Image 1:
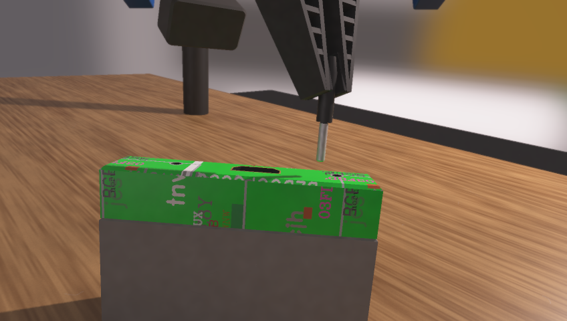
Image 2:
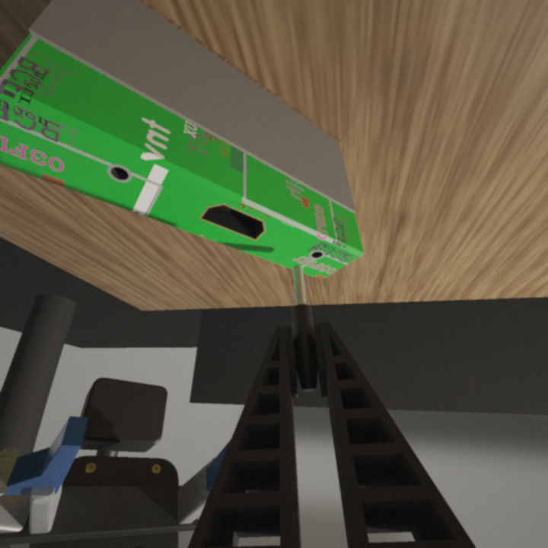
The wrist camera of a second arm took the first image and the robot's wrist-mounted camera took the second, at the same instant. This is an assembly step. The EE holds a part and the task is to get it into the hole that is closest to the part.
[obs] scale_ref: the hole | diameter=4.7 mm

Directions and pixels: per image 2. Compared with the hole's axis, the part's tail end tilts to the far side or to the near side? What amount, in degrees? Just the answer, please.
0 degrees
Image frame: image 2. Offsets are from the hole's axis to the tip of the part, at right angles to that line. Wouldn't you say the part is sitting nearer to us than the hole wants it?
Yes
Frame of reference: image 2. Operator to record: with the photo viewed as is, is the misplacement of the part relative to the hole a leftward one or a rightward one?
Leftward
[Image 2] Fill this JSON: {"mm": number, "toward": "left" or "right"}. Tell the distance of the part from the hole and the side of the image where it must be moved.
{"mm": 8.5, "toward": "right"}
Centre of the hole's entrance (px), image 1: x=336, y=175
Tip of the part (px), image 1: x=320, y=161
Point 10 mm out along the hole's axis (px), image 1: x=339, y=154
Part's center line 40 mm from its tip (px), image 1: x=329, y=71
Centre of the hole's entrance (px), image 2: x=317, y=254
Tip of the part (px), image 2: x=297, y=266
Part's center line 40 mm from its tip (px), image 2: x=307, y=369
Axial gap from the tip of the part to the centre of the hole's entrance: 6.9 mm
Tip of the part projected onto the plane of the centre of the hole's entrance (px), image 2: x=295, y=252
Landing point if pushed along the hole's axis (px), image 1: x=318, y=175
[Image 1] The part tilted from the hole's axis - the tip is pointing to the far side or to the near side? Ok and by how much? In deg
0 degrees
